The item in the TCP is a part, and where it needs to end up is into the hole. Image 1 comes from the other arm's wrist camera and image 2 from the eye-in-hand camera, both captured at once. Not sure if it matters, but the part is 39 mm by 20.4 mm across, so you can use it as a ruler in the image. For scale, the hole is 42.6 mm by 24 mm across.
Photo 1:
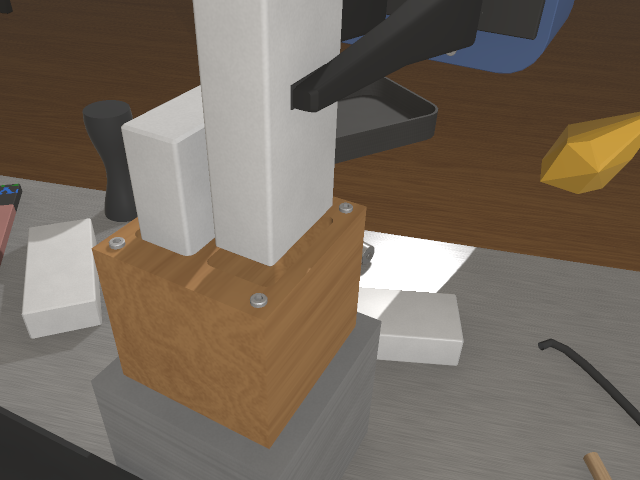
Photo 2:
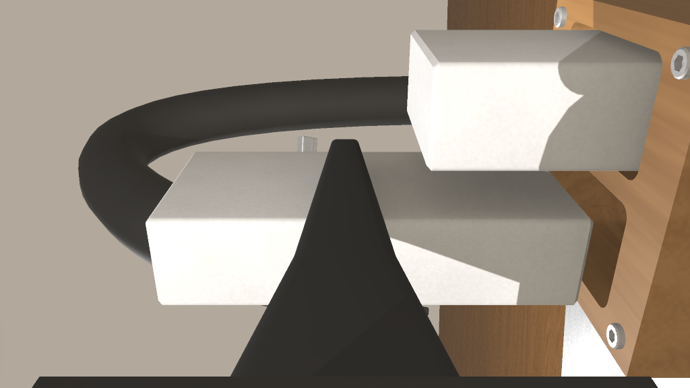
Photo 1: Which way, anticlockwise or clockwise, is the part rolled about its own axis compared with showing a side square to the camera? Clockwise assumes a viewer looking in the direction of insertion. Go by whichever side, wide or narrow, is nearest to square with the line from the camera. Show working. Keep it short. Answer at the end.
Across its tip, its midline runs from (252, 217) to (302, 234)
Square to the camera, that would run from (248, 226) to (306, 225)
So it's rolled about 32° clockwise
Answer: clockwise
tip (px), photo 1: (277, 225)
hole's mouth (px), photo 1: (273, 239)
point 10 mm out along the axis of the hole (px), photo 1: (273, 213)
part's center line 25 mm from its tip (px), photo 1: (276, 156)
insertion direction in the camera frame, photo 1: [-0.03, 0.81, 0.59]
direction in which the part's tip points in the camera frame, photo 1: [-0.03, 0.81, 0.59]
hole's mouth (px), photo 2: (576, 215)
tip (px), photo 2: (554, 220)
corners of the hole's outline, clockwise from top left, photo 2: (553, 136), (629, 209), (604, 313), (539, 219)
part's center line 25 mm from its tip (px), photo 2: (446, 220)
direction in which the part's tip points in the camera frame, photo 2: [1.00, 0.00, 0.00]
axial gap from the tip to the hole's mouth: 5.3 mm
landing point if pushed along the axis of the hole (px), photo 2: (576, 220)
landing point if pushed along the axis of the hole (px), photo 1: (277, 239)
